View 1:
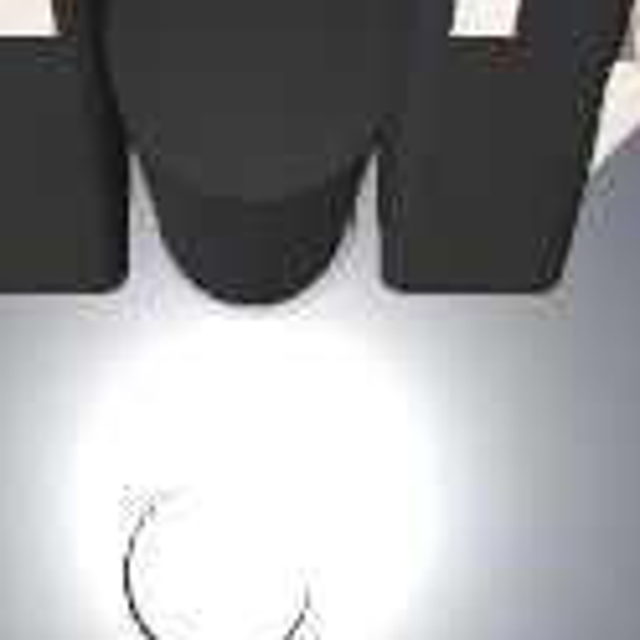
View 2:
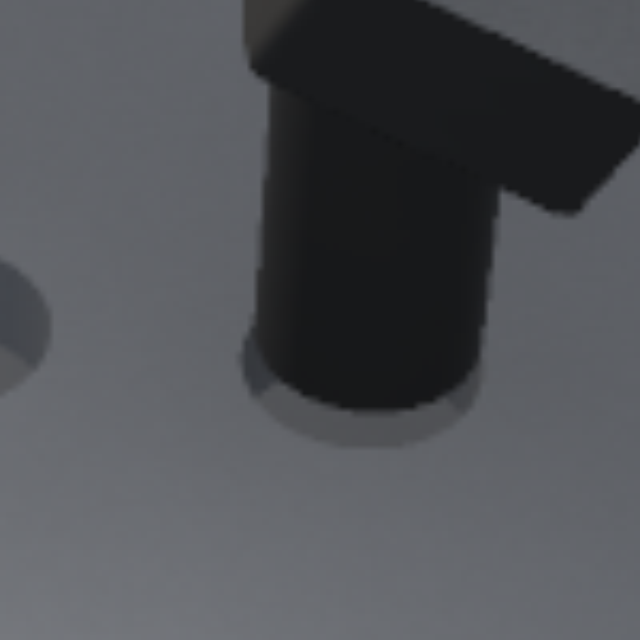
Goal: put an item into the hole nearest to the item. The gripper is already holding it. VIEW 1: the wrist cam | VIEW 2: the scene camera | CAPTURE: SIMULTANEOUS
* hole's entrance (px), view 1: [256, 214]
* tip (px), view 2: [368, 332]
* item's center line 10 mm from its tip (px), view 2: [380, 199]
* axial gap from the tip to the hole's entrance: 0.22 cm
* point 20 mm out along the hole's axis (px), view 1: [256, 161]
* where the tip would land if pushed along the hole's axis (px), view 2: [365, 360]
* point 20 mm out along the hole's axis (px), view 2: [387, 93]
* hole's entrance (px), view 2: [362, 363]
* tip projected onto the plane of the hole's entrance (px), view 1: [253, 211]
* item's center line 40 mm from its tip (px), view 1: [254, 67]
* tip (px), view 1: [253, 206]
